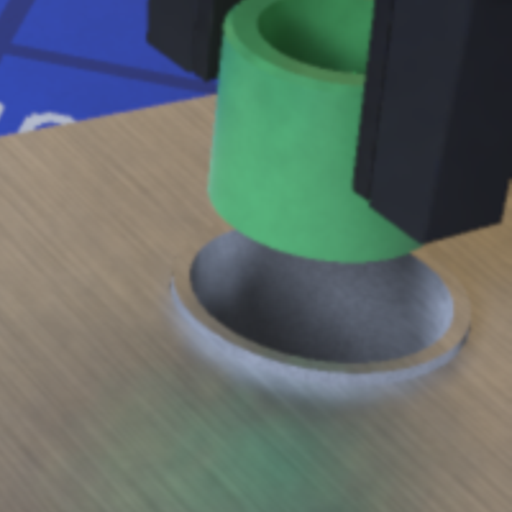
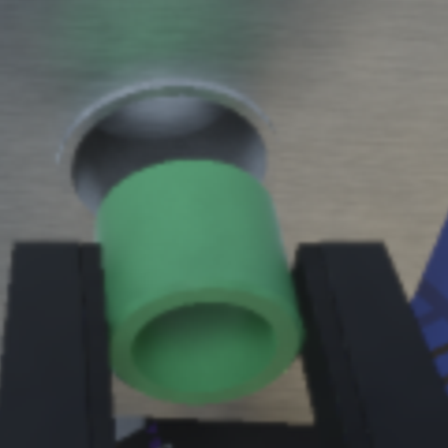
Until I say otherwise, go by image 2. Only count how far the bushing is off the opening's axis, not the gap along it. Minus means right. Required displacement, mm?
1.0 mm
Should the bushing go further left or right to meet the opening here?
left
